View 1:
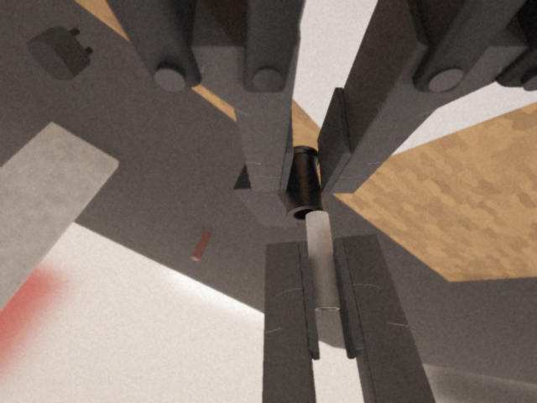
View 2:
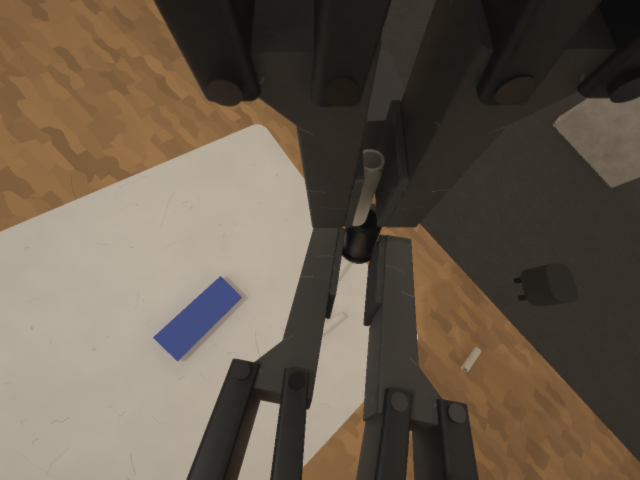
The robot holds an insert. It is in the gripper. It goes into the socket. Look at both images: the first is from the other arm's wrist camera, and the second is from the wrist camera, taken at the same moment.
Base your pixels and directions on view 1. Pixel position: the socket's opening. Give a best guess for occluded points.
(305, 214)

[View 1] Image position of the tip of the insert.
(316, 215)

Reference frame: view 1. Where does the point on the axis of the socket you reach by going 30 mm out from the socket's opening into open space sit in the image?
(316, 307)

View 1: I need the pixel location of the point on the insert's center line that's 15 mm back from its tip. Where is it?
(321, 258)

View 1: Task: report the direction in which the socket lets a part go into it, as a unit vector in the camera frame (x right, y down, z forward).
[-0.03, -0.87, 0.49]

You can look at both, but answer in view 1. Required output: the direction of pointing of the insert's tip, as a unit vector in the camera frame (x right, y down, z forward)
[0.00, -0.88, 0.48]

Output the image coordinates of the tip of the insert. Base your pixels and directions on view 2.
(355, 216)

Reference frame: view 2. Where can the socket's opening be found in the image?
(365, 217)

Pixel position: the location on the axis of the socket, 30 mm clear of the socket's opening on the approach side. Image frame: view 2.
(381, 161)

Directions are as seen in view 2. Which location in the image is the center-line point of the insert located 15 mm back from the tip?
(362, 191)

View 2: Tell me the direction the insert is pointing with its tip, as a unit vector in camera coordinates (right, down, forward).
[-0.02, 0.44, 0.90]

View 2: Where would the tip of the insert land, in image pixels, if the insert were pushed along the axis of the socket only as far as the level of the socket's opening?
(355, 217)

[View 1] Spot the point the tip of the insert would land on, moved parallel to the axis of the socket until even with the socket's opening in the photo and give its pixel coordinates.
(316, 213)

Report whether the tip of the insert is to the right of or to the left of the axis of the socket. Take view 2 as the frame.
left

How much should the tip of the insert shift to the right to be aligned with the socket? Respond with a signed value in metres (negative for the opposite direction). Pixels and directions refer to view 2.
0.004

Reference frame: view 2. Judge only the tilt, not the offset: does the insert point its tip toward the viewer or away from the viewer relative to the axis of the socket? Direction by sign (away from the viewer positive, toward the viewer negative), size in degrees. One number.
-0.7
